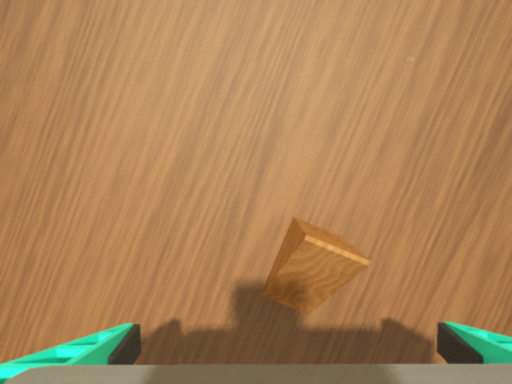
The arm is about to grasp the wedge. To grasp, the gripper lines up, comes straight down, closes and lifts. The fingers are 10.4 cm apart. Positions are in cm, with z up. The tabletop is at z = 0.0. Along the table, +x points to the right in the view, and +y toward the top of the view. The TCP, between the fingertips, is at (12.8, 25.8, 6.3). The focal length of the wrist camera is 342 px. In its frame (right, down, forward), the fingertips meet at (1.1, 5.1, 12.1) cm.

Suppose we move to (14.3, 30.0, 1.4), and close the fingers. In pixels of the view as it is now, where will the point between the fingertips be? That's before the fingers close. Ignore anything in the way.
(310, 204)

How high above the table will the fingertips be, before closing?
1.4 cm

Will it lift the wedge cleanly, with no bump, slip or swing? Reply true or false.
false

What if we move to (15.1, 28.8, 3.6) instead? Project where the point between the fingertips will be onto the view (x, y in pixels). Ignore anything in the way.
(335, 238)

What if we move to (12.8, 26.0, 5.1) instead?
(285, 318)

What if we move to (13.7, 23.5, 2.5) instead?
(299, 344)
